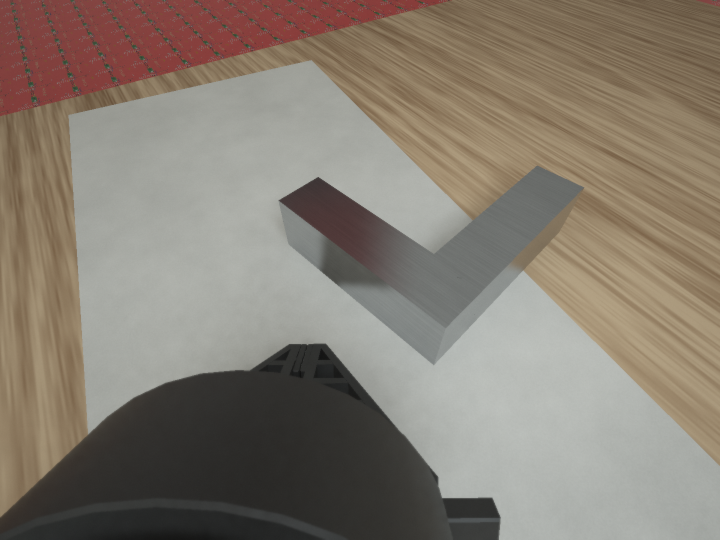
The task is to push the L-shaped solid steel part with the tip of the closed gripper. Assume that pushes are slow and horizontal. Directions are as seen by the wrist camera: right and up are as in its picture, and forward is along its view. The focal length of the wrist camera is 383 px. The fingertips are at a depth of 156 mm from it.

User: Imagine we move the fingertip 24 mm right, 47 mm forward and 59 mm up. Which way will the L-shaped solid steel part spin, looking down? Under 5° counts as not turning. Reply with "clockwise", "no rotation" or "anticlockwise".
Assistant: clockwise
